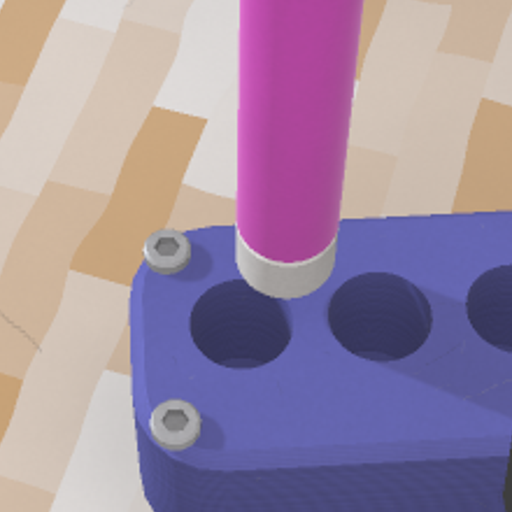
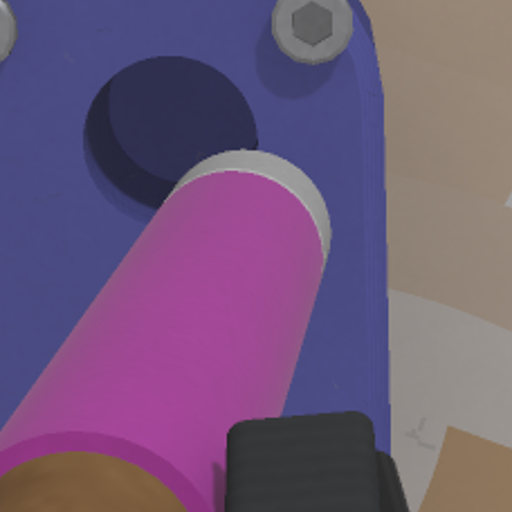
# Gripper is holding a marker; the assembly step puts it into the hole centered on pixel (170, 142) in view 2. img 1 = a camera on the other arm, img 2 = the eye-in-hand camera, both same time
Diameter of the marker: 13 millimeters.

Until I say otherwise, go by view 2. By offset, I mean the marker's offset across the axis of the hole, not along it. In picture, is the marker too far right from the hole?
Yes
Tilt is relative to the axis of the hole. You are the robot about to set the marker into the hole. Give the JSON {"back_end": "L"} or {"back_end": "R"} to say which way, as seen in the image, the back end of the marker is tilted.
{"back_end": "L"}
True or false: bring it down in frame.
False
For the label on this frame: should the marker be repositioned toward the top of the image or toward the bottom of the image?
Top
